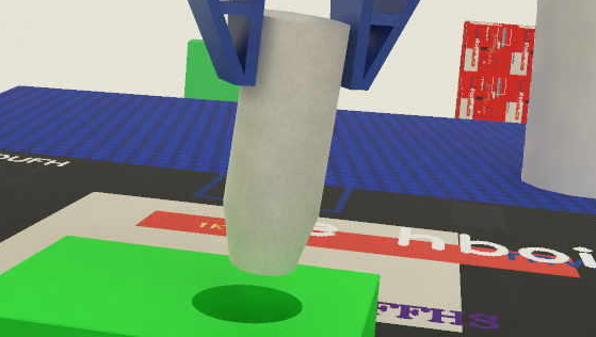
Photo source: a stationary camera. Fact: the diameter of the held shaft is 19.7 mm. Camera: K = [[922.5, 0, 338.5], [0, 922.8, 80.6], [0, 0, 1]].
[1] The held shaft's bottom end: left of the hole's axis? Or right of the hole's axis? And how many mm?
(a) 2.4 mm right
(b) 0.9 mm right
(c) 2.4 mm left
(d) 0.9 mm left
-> a

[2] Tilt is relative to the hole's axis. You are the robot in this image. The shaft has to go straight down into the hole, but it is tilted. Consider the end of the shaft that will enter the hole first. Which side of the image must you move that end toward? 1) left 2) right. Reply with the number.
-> 2

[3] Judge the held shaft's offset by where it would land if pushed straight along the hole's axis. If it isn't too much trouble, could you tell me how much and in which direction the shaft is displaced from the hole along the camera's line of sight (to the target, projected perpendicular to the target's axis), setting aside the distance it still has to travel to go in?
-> 3.8 mm toward the camera

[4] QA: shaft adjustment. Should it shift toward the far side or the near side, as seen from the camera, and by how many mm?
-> Far side, 3.8 mm

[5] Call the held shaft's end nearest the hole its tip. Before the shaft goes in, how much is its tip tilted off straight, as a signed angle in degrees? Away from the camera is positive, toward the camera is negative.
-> +4°

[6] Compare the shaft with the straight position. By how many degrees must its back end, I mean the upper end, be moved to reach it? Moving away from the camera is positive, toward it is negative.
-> +4°

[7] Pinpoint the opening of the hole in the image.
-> (247, 303)

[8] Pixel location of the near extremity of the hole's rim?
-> (245, 323)

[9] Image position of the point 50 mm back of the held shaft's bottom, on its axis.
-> (300, 24)

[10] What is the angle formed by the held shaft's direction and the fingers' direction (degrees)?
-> 6°

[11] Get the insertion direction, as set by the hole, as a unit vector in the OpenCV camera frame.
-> [-0.09, 0.99, 0.10]

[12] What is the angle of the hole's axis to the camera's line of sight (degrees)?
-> 71°

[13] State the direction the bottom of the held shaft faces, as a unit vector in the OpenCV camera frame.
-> [-0.16, 0.97, 0.16]

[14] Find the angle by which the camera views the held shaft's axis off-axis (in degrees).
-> 69°

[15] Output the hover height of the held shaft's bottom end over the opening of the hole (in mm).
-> 10.1 mm

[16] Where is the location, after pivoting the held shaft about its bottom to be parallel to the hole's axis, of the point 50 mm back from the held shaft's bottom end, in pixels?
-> (281, 20)

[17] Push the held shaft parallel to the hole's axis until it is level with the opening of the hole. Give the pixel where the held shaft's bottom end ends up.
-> (258, 310)

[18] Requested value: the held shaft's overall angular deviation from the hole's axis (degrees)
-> 6°
